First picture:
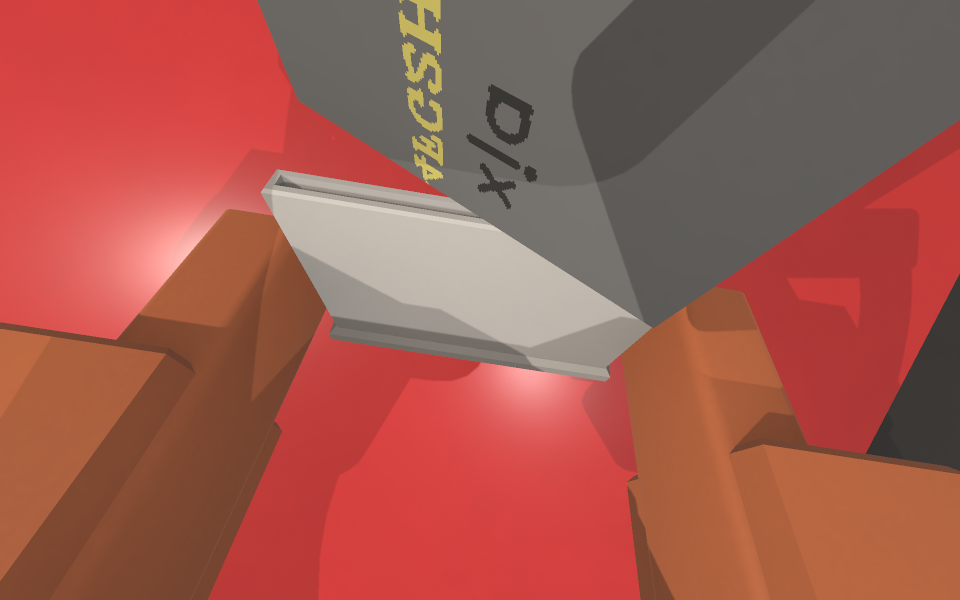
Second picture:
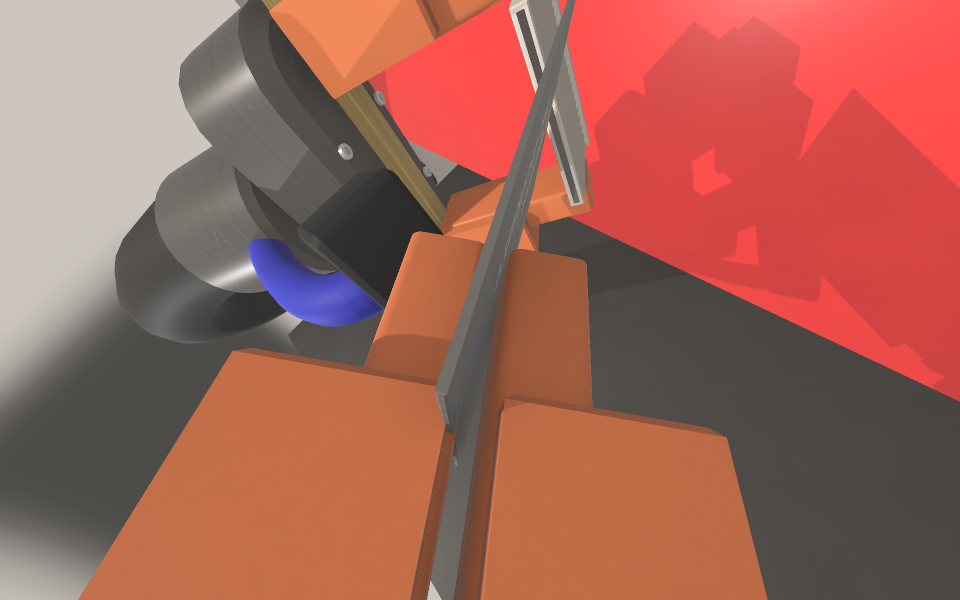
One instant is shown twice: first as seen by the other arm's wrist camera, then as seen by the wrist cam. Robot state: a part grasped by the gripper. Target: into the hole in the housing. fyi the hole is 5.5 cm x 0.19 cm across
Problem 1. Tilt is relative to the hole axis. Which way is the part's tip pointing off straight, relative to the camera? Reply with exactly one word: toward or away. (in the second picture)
toward
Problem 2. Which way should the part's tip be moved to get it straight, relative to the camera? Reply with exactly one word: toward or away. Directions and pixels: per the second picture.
away
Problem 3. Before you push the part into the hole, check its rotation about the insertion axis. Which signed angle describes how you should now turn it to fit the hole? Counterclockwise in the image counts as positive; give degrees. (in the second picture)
+29°
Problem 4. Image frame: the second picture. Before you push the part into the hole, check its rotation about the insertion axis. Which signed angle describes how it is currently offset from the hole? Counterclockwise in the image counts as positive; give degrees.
-29°
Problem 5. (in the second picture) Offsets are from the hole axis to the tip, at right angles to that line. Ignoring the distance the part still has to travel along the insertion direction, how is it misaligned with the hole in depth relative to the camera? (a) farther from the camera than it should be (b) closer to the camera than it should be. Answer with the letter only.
b
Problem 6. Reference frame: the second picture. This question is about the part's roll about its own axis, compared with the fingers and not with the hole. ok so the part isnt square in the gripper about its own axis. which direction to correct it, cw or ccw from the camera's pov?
cw
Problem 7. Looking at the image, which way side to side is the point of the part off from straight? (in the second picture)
Right
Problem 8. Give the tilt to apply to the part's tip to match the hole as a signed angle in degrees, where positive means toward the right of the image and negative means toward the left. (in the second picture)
-5°
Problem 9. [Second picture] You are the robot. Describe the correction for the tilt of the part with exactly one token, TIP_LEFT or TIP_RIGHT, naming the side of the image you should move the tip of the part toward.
TIP_LEFT
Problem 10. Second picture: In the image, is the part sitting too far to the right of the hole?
No
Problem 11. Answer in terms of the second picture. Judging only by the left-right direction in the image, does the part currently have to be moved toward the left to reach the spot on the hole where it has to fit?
No
